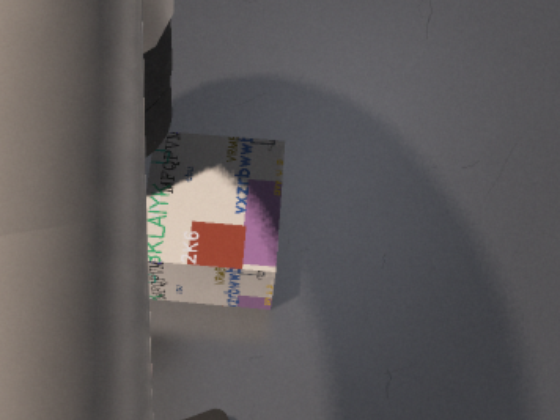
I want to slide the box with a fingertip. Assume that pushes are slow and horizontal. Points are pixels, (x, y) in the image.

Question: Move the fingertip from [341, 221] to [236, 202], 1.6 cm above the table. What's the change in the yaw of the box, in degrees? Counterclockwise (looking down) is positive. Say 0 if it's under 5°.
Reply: 13
